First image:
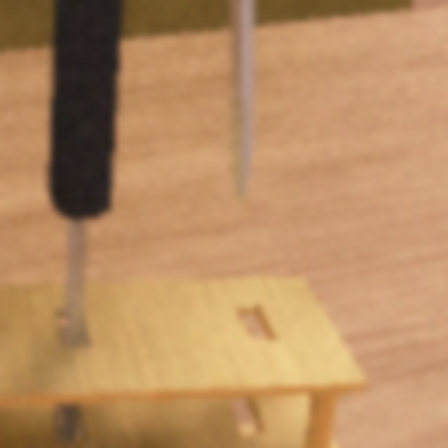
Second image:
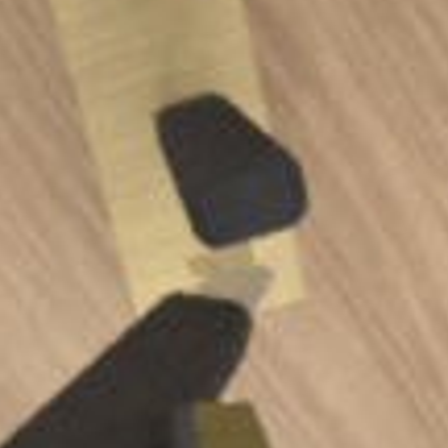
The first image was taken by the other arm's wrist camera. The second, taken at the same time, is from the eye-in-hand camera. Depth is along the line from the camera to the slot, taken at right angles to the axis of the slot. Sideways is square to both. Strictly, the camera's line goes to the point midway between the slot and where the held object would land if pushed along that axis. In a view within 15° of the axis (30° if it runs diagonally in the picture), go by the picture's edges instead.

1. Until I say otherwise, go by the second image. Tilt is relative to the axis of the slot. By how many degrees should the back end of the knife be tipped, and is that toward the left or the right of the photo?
11°, toward the right.
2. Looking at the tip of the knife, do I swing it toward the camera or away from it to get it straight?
Toward
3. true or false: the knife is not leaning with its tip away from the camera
false
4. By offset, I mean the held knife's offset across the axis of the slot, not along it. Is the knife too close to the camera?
Yes.
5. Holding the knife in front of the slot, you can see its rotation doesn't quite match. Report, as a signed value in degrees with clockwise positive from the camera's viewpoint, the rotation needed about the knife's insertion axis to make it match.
-22 degrees
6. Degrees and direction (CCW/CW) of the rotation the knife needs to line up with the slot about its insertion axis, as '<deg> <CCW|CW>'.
22 CCW
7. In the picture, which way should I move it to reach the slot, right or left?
left
